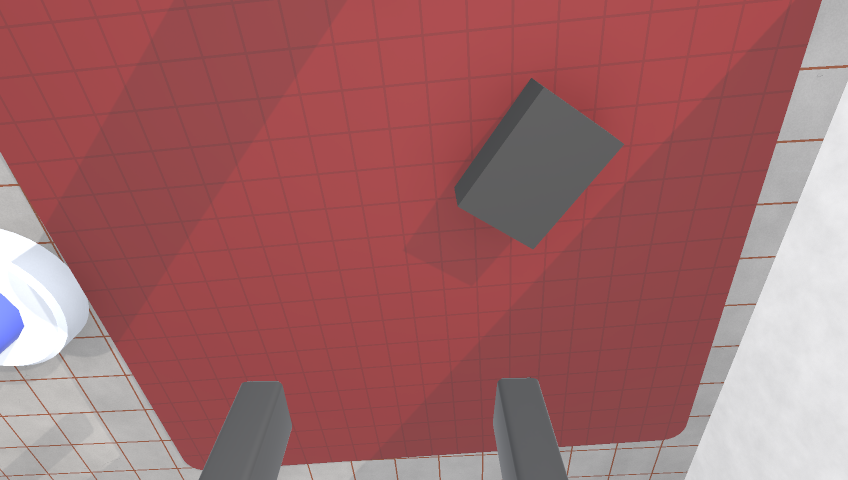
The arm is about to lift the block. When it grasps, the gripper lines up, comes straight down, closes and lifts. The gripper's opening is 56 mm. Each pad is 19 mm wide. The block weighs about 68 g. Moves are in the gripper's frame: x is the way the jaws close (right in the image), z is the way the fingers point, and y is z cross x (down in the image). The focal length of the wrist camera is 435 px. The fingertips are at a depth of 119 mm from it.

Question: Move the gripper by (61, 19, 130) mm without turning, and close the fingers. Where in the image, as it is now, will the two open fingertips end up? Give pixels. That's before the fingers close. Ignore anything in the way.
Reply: (465, 232) and (565, 231)

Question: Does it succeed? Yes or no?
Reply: No

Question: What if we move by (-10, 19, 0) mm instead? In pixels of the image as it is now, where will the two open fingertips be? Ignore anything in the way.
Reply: (265, 444) and (455, 441)

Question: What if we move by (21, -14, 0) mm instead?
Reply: (362, 360) and (578, 358)

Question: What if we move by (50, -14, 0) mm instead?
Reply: (473, 359) and (689, 357)
